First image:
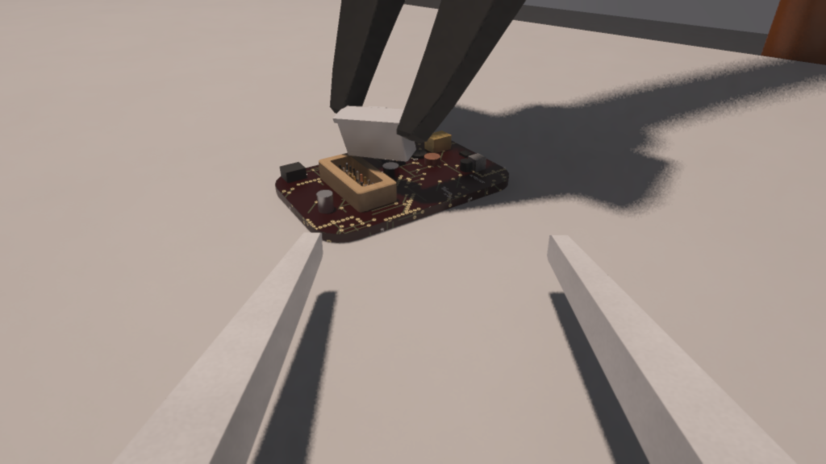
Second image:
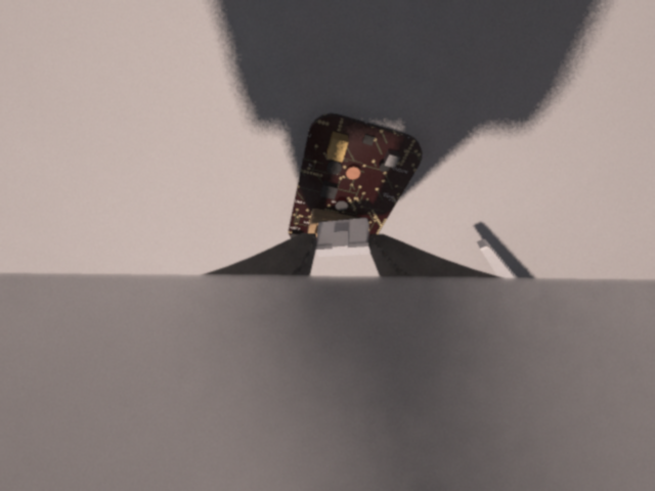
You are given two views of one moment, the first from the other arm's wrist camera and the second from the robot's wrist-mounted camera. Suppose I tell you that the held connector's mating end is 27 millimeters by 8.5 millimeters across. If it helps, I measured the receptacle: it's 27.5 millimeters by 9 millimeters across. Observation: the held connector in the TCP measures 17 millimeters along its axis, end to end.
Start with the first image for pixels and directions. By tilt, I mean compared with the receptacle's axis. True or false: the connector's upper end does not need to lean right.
false
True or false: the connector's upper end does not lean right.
true
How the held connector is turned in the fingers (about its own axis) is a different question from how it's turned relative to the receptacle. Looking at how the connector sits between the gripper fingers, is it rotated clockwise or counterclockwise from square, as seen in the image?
Counterclockwise
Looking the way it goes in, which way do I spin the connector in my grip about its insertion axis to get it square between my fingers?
Clockwise
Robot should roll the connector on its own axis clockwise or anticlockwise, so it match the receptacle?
clockwise
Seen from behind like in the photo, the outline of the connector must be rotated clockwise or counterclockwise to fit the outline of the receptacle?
clockwise
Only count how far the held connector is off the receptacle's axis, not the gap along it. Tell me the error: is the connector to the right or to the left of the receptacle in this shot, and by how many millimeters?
To the right, 10 millimeters
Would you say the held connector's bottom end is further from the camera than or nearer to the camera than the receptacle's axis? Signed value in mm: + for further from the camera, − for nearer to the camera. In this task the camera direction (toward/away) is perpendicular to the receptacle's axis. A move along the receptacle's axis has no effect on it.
6
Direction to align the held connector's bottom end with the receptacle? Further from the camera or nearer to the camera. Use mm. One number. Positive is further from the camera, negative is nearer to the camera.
-6
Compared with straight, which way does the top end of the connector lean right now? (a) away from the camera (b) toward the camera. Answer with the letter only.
b
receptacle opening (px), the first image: [355, 170]
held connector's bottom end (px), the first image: [381, 152]
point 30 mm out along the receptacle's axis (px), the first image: [350, 92]
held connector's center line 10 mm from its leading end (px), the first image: [375, 130]
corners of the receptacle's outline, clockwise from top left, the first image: [329, 160], [349, 155], [384, 180], [362, 187]
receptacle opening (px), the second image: [338, 232]
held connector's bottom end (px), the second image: [343, 223]
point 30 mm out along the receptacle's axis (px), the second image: [337, 274]
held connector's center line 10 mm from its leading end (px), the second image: [342, 240]
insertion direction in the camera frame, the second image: [0.03, -0.73, 0.68]
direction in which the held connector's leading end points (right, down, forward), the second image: [0.06, -0.88, 0.46]
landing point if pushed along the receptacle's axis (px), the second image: [343, 218]
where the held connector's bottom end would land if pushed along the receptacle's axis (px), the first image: [382, 162]
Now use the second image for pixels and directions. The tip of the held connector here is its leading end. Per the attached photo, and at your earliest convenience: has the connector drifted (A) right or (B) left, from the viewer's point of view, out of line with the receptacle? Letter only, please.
A
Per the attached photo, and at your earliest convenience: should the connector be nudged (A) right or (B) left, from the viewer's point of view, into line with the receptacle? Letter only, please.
B
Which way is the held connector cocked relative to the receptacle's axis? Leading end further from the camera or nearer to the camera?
nearer
